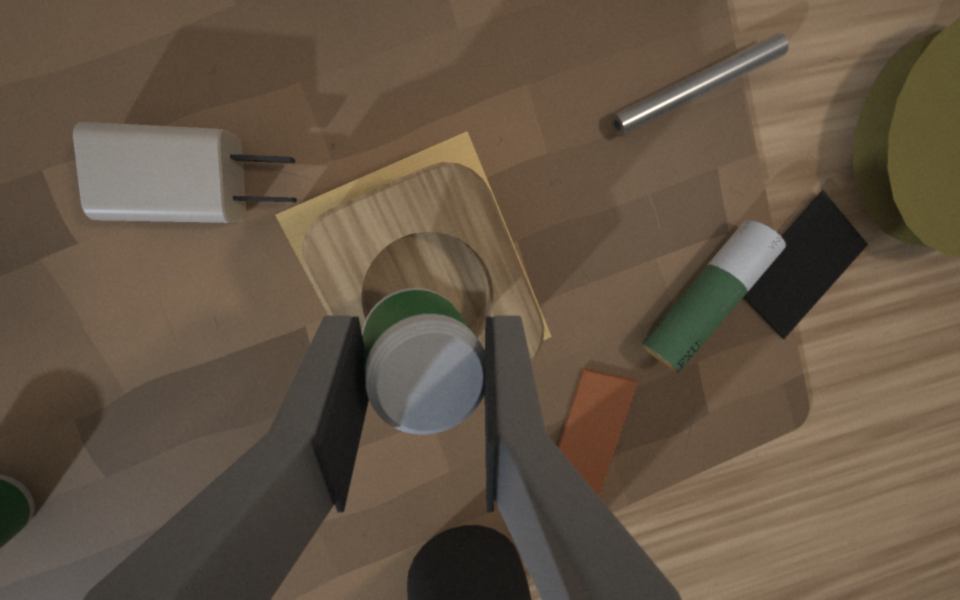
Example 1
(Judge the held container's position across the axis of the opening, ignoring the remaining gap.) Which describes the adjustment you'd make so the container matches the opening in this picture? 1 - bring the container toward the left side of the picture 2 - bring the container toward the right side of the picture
2

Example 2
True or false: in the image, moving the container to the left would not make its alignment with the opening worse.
False

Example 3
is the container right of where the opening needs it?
no

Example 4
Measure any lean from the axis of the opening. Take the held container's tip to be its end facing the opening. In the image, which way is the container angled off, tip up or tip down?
Tip up

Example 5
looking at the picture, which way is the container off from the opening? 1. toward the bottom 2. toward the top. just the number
1

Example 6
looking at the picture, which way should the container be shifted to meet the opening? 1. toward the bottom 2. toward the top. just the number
2

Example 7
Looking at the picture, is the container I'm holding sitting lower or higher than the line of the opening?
lower

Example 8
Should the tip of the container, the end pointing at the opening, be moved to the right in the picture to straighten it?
Yes

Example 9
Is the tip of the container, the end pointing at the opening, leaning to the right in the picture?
No
